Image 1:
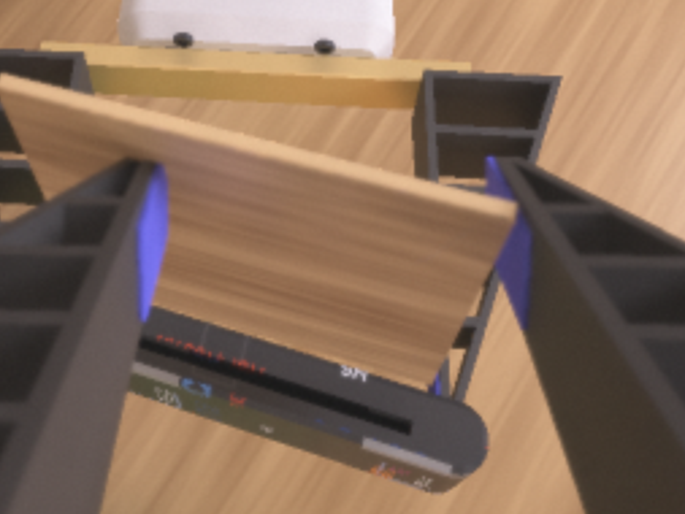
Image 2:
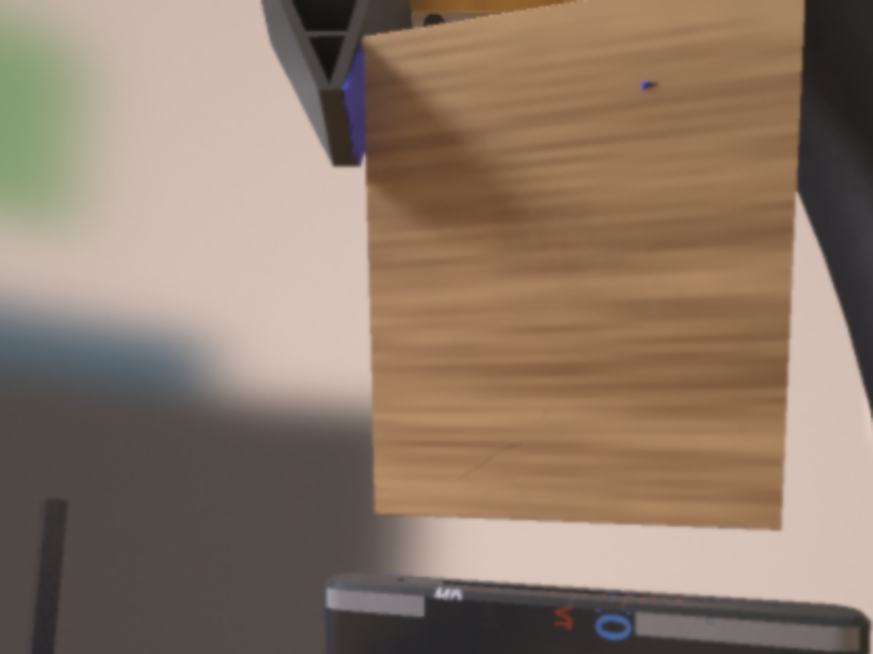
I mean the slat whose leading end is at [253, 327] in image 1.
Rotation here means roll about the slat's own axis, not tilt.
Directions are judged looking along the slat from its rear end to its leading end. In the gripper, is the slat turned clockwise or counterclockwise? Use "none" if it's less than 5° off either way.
clockwise

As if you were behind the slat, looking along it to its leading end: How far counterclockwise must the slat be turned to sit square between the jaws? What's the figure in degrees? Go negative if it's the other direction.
+14

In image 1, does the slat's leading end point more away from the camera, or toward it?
away
